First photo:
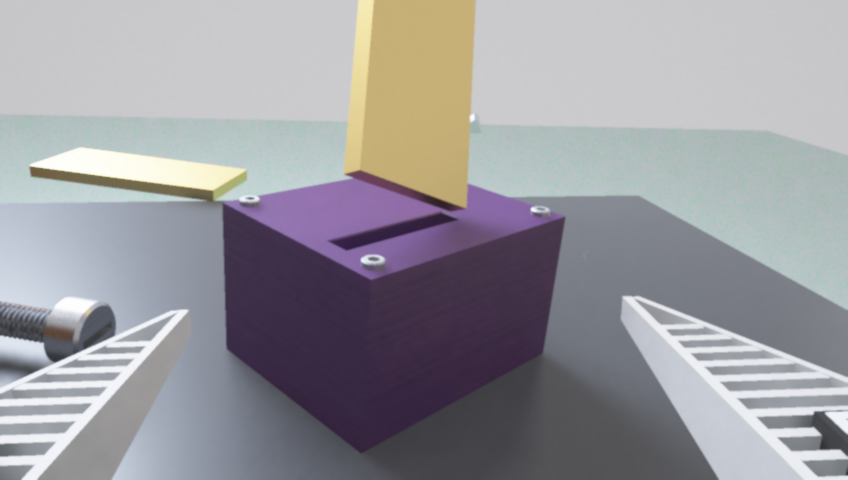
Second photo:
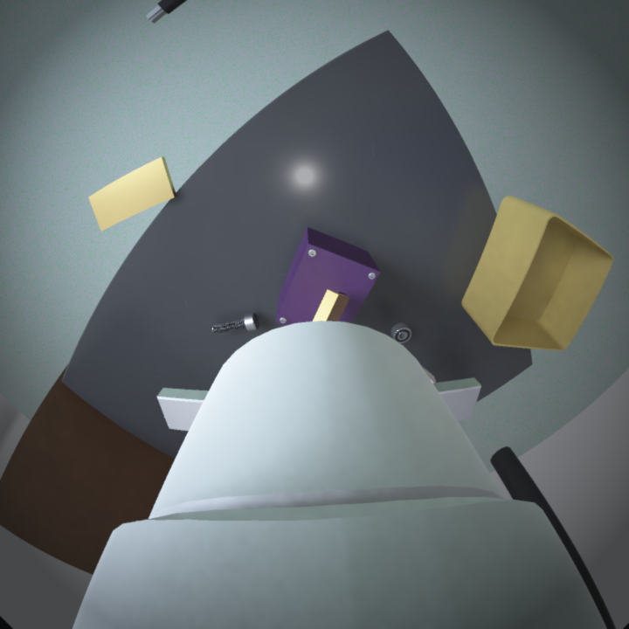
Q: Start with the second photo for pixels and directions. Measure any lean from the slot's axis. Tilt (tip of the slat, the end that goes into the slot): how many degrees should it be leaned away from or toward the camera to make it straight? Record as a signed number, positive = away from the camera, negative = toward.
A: -33°

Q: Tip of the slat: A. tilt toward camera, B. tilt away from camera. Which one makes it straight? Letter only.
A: A

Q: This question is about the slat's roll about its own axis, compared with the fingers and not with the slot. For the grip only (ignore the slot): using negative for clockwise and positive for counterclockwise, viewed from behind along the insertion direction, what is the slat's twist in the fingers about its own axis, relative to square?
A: -27°

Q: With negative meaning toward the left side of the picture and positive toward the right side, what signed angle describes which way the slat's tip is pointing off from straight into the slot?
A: +7°

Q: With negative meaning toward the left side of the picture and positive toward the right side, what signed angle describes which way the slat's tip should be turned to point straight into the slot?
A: -7°

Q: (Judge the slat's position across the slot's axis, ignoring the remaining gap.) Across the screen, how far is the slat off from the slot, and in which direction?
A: 1.9 mm to the right

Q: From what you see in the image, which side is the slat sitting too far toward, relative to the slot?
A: The right

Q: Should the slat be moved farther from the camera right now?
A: Yes

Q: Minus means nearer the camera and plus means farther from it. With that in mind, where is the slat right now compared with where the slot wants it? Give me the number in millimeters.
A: -1.1 mm

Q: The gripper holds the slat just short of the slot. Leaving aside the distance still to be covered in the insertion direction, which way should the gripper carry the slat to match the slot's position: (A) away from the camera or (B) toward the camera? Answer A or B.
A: A
